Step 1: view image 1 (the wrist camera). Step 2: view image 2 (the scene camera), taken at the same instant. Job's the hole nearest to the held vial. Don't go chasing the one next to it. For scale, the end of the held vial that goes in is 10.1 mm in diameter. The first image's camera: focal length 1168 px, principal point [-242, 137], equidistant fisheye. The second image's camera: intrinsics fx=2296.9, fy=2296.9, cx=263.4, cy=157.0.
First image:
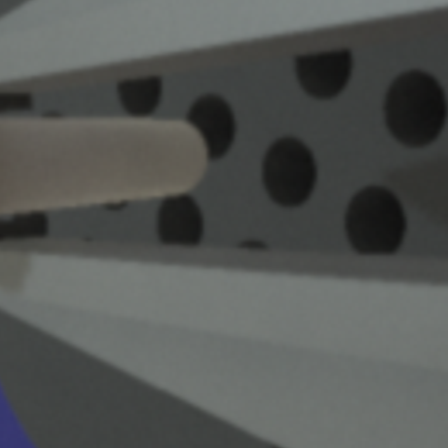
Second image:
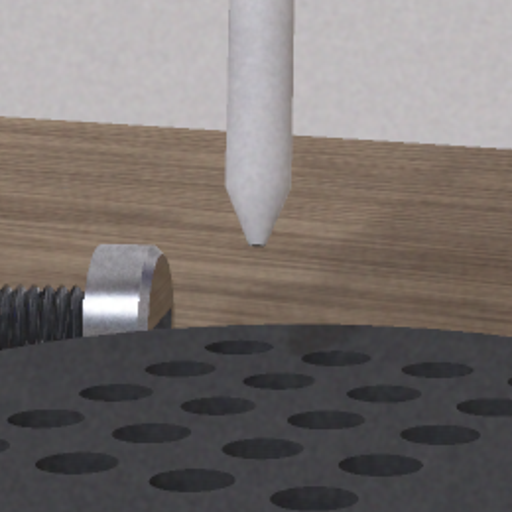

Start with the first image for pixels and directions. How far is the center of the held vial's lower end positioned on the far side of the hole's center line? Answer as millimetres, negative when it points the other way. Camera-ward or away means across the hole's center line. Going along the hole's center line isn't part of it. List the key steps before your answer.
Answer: The first image: tip at [199, 155], hole at [288, 172]
The second image: tip at [257, 245], hole at [279, 381]
Let g be the gap along the axis, d the offset away from the first image's camera, and s the offset downward in the first image
s ≈ -3.2 mm
In the first image it looks 12.9 mm out along the axis: 0.6 g + 0.8 d + 0.01 s = 12.9
In the second image it looks 20.5 mm out along the axis: 0.97 g - 0.23 d - 0.01 s = 20.5
Solving: g = 21.2 mm, d = 0.3 mm
Answer: 0.3

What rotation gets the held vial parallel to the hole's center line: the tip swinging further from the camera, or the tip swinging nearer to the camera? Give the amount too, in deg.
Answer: Nearer, 18°
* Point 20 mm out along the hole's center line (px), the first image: [206, 177]
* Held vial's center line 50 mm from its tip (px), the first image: [16, 165]
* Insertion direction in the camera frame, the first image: [0.89, -0.02, 0.45]
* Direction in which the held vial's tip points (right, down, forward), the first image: [0.71, -0.01, 0.71]
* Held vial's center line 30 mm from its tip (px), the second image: [260, 53]
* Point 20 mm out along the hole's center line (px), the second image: [278, 252]
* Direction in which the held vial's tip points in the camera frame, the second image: [-0.02, 0.98, -0.18]
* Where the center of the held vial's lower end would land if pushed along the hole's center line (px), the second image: [258, 381]
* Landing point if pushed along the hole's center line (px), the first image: [286, 151]
